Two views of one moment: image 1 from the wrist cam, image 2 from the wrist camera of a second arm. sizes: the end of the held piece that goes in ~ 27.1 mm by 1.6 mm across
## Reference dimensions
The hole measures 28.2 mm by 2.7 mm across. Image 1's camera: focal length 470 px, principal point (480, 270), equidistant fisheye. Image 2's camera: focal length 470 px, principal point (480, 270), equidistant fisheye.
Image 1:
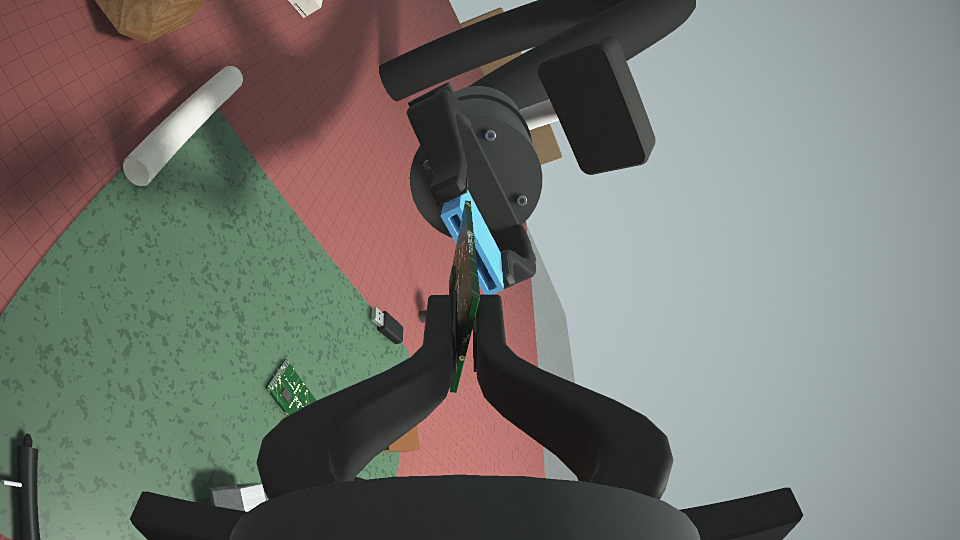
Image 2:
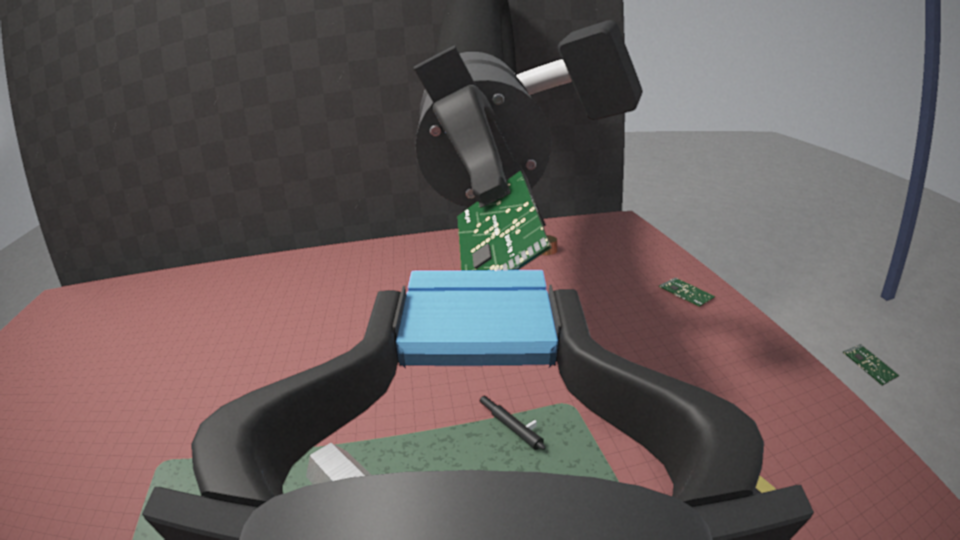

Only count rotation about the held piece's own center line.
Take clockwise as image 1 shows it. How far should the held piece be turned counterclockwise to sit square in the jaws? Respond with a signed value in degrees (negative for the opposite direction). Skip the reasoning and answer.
11
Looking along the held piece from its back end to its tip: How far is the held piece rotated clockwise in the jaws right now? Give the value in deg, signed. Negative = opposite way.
11
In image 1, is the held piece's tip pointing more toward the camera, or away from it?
away
